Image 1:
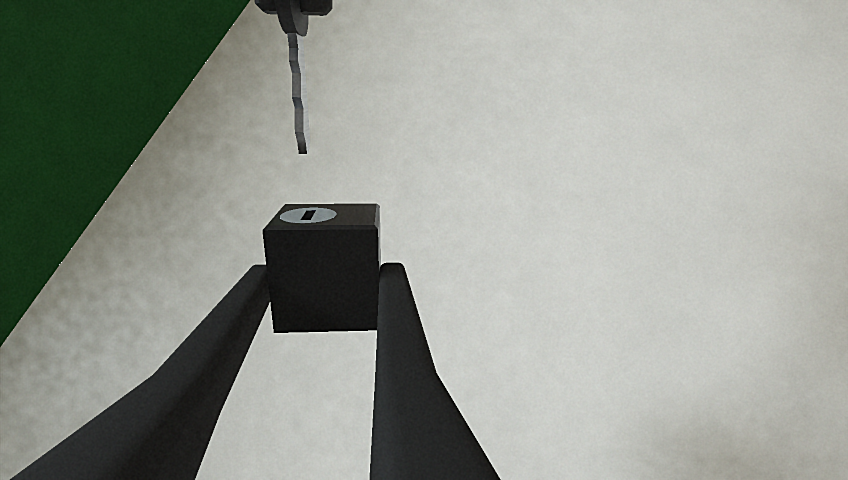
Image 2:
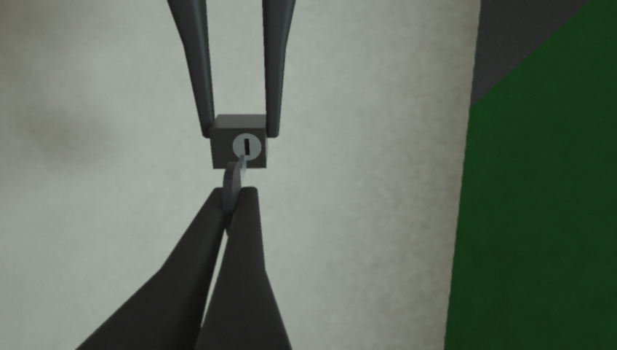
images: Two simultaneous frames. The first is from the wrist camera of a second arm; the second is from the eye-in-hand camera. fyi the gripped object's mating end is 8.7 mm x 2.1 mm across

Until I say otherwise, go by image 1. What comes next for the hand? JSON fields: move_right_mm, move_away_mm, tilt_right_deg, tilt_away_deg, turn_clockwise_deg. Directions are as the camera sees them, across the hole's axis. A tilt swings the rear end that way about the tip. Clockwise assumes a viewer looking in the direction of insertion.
{"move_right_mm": 0.0, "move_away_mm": 0.0, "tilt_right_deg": 0, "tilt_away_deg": 0, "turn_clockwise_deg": 0}
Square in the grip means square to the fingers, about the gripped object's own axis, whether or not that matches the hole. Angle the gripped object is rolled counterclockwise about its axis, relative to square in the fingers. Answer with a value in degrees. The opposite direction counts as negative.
0.0
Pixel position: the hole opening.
[308, 215]
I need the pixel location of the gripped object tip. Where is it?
[303, 153]
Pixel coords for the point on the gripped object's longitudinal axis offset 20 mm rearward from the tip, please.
[297, 69]
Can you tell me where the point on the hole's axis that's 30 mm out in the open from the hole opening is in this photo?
[299, 97]
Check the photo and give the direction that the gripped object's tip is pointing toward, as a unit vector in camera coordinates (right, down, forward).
[-0.01, 0.94, 0.33]
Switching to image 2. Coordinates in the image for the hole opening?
[247, 147]
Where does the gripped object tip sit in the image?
[244, 158]
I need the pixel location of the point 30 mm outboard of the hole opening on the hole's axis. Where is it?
[241, 169]
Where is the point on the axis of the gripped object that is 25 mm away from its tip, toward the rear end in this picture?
[238, 181]
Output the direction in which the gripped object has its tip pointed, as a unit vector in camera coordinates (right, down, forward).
[-0.08, -0.41, 0.91]
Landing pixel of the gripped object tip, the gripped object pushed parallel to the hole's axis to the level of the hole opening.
[247, 147]
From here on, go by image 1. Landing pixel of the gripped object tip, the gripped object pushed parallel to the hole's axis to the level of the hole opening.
[308, 215]
